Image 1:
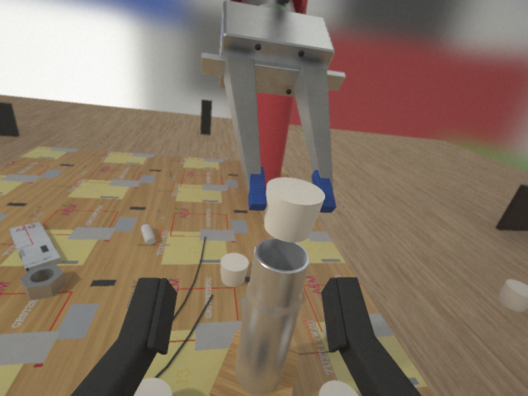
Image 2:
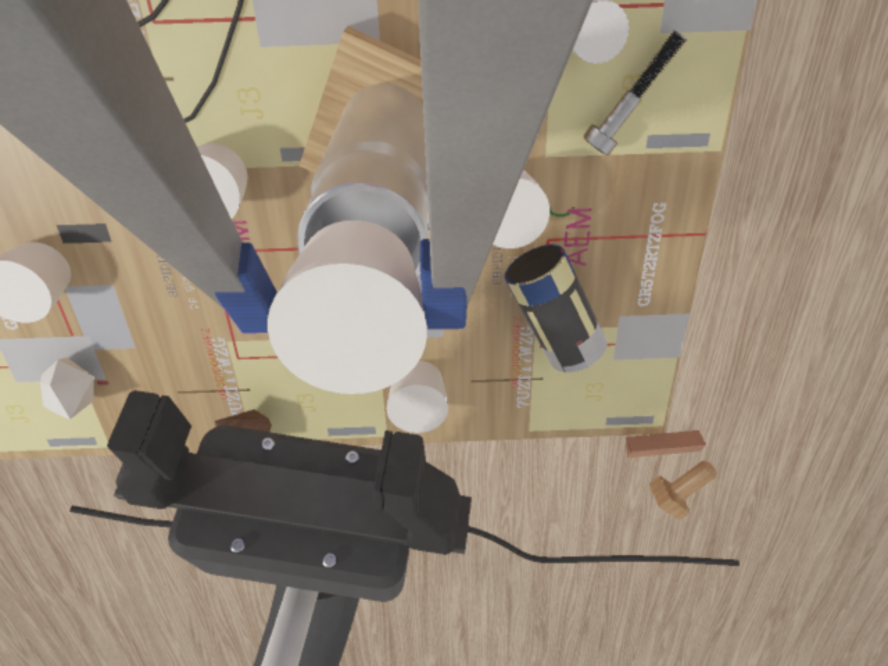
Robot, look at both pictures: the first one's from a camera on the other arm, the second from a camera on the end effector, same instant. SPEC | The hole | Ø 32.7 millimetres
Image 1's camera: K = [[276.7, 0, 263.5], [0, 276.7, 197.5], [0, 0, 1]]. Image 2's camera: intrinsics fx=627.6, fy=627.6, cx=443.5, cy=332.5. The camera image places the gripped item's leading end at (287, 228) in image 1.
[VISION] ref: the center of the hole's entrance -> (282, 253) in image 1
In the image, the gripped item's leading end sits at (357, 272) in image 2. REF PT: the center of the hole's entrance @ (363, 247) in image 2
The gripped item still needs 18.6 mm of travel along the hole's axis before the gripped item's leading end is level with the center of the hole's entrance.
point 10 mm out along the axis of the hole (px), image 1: (284, 240)
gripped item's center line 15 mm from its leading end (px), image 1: (291, 207)
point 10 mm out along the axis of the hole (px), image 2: (360, 263)
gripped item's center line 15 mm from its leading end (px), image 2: (352, 304)
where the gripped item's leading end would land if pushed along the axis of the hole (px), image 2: (363, 242)
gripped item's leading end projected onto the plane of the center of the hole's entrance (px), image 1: (282, 252)

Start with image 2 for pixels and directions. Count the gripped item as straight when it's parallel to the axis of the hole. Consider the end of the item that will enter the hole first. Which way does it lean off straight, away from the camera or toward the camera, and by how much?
Toward the camera, 2°

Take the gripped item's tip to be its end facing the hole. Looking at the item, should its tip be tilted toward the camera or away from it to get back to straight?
away

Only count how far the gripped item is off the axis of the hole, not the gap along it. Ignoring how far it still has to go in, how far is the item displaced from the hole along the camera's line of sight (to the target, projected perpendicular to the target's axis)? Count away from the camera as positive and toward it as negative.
-1.5 mm

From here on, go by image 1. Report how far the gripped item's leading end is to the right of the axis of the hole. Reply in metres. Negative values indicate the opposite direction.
-0.0003

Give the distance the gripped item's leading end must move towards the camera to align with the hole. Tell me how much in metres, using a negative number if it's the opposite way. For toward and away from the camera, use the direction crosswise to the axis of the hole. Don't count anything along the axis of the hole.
0.0015
